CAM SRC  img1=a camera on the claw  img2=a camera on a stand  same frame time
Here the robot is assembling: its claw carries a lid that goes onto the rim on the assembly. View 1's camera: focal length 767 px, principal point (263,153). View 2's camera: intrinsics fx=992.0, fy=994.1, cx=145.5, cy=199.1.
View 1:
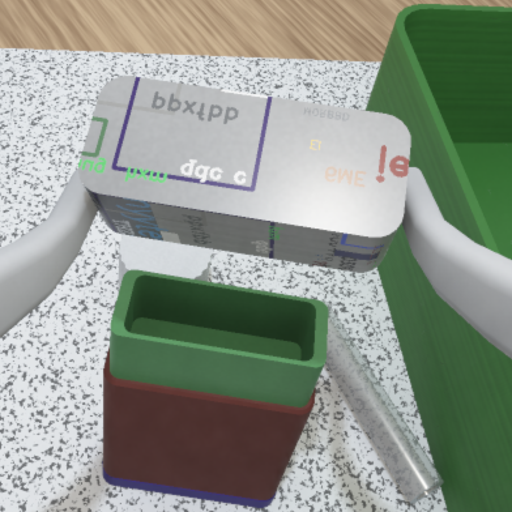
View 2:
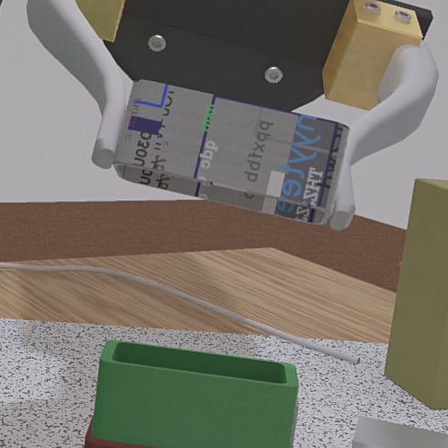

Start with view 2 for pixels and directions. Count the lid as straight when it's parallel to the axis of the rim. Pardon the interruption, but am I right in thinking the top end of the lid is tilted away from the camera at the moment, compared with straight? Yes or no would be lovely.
Yes
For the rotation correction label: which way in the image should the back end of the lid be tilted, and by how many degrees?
Left, 6°
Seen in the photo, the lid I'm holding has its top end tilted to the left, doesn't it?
No
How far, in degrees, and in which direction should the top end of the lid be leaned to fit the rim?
6° to the left
